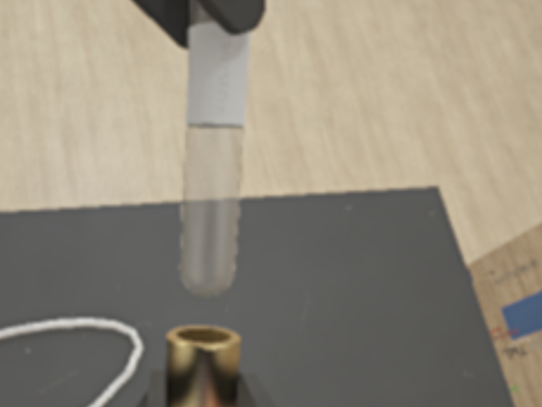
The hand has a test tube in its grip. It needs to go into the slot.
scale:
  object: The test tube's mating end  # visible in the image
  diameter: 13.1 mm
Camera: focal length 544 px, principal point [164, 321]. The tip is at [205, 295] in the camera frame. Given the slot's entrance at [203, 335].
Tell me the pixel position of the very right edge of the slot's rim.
[231, 336]

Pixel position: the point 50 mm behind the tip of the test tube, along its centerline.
[217, 72]

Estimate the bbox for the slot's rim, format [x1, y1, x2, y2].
[176, 328, 231, 343]

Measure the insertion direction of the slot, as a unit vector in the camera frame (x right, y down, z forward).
[-0.03, 0.97, 0.25]

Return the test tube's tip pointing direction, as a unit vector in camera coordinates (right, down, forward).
[-0.03, 0.97, 0.25]

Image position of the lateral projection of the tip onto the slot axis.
[205, 295]

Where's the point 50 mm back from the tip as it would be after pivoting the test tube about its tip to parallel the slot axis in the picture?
[217, 72]
